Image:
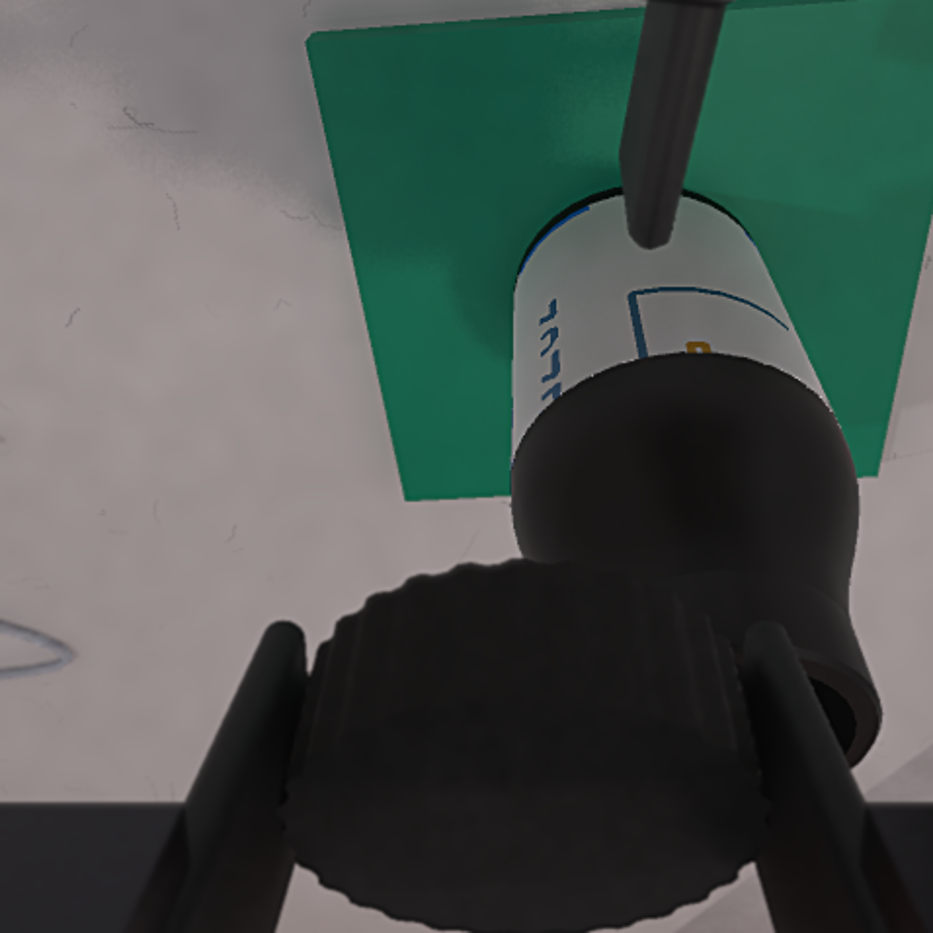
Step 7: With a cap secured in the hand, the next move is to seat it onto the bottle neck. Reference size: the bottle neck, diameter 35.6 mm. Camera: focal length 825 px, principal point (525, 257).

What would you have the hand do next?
Shift the cap 21.1 mm to the right and 23.9 mm further from the camera. Then slide it straight on.
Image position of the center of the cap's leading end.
(525, 699)
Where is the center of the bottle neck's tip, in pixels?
(730, 740)
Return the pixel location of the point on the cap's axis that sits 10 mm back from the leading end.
(525, 812)
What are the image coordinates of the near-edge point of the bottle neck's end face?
(729, 654)
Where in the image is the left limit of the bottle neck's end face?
(585, 750)
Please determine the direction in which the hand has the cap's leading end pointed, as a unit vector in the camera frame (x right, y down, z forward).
[0.00, -0.52, 0.85]
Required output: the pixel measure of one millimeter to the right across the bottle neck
8.6
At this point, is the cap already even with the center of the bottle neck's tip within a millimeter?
No
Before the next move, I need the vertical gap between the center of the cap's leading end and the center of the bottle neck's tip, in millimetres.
7.3
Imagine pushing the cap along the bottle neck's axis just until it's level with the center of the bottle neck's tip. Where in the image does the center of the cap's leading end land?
(525, 631)
